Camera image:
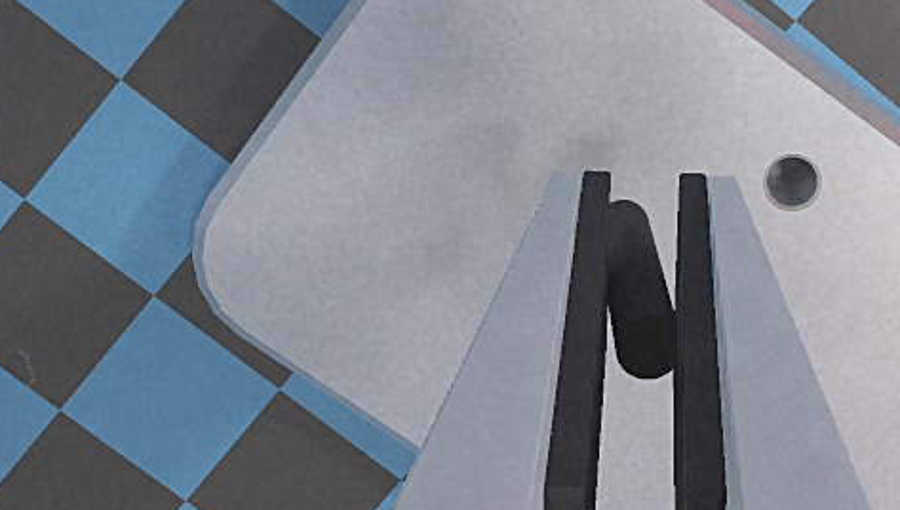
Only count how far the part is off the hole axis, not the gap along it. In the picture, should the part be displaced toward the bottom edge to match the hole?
Yes
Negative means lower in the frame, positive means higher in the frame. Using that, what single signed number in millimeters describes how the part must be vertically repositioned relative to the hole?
-1.3 mm
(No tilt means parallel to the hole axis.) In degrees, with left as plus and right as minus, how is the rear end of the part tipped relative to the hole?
-5°
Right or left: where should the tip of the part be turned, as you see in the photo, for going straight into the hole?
right
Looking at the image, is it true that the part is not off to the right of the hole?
Yes
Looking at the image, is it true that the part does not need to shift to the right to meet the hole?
No
